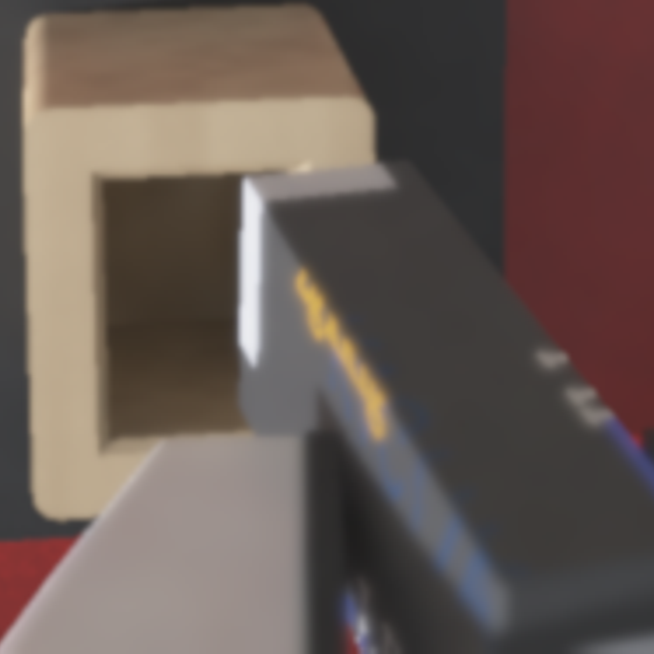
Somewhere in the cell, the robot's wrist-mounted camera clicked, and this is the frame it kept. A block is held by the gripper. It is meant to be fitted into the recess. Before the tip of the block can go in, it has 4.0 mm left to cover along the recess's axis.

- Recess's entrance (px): (203,309)
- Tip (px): (322,280)
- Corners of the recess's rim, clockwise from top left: (102,181), (298,172), (301,433), (108,445)
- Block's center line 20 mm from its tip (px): (431,454)
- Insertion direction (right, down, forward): [-0.12, -0.14, 0.98]
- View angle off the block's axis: 33 degrees
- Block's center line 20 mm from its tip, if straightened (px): (368,413)
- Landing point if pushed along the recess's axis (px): (314,258)
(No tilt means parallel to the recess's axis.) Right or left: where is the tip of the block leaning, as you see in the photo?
left
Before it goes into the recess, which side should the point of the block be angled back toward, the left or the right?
It should be angled back toward the right.
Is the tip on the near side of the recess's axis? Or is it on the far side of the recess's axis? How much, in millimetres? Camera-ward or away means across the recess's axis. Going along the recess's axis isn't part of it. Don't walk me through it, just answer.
1.2 mm to the near side
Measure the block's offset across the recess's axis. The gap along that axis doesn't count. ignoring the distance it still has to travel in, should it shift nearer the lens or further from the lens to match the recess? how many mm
further from the lens, 1.2 mm
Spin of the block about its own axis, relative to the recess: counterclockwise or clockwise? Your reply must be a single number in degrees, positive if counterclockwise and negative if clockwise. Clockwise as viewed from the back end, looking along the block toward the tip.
-1
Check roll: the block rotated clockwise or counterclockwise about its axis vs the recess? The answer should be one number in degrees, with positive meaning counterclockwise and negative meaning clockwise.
-1
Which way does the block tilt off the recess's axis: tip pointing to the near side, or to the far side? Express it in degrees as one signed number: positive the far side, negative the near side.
-10
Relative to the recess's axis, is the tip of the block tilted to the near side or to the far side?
Near side
